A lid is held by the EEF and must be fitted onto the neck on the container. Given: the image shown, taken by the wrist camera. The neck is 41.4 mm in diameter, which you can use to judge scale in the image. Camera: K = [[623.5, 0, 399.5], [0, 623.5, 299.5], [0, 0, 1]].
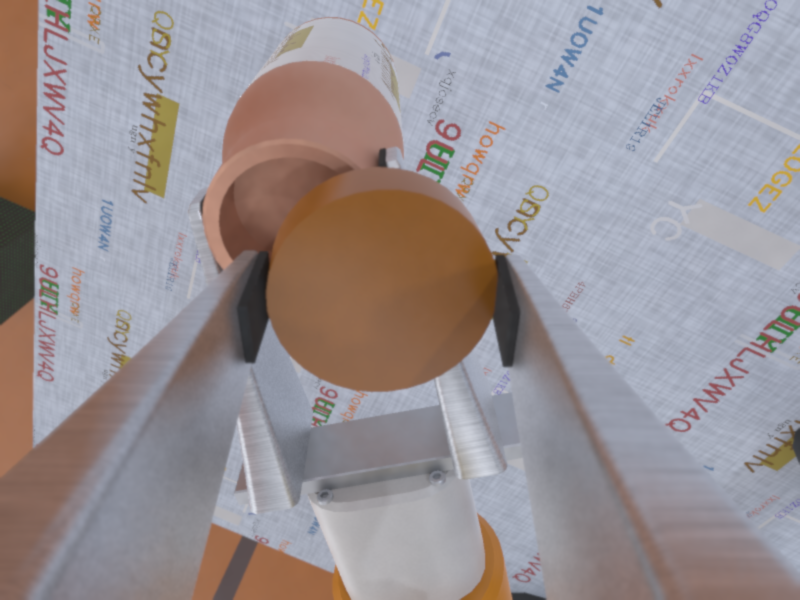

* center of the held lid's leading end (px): [379, 269]
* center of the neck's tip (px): [295, 230]
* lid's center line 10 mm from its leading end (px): [382, 291]
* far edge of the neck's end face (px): [288, 303]
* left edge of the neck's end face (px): [205, 217]
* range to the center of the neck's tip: 14.3 cm
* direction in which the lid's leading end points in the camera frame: [-0.11, -0.49, 0.86]
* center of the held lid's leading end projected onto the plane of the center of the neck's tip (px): [379, 255]
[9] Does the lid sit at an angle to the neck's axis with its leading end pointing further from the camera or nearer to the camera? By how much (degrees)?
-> further, 3 deg
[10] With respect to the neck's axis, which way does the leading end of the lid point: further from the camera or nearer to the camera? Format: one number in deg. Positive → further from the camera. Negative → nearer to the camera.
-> 3
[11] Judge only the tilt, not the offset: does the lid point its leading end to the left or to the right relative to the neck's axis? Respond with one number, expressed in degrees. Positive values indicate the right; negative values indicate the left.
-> -4
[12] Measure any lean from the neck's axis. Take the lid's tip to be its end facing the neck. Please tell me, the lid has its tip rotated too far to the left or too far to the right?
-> Too far to the left.
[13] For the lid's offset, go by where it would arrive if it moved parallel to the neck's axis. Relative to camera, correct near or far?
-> Near
